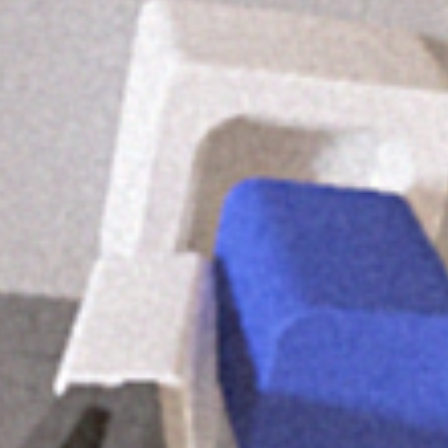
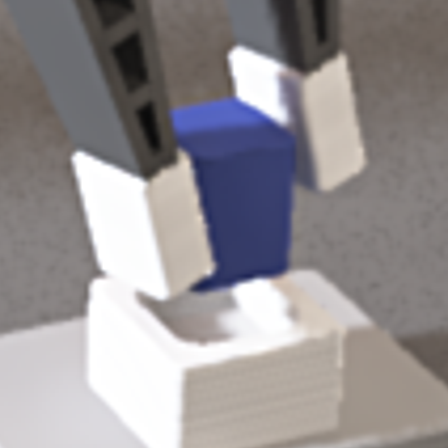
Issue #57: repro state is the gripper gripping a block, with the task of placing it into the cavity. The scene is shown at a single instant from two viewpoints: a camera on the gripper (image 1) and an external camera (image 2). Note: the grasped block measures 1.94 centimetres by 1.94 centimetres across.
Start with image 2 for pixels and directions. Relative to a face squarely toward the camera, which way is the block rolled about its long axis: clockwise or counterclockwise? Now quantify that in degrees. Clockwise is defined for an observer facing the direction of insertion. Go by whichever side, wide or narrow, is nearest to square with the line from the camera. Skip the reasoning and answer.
counterclockwise, 29°
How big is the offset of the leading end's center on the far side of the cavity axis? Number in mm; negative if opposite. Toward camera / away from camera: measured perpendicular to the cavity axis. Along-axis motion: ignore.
0
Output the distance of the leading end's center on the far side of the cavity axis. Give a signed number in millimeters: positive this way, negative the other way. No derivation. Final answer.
0
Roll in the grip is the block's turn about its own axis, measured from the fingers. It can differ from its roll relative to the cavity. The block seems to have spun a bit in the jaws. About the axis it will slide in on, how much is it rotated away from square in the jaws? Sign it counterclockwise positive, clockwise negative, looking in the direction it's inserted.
-15°
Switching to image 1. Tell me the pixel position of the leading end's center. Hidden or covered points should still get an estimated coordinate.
(305,266)
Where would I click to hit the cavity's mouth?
(292,222)
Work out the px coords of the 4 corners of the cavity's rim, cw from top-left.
(215,125), (405,145), (362,312), (180,298)
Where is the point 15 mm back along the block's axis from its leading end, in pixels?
(339,347)
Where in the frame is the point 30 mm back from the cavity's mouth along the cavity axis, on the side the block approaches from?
(359,383)
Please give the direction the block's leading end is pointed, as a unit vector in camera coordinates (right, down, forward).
[-0.27, -0.40, 0.88]
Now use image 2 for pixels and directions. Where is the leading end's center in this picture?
(217,260)
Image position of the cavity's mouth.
(216,304)
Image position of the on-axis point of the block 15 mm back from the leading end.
(220,181)
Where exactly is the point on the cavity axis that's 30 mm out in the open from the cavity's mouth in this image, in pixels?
(223,146)
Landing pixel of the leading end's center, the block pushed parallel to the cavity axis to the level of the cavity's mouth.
(215,305)
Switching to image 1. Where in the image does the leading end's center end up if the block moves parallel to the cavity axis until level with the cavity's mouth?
(288,225)
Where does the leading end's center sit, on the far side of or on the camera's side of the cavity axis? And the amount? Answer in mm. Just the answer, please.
0 mm
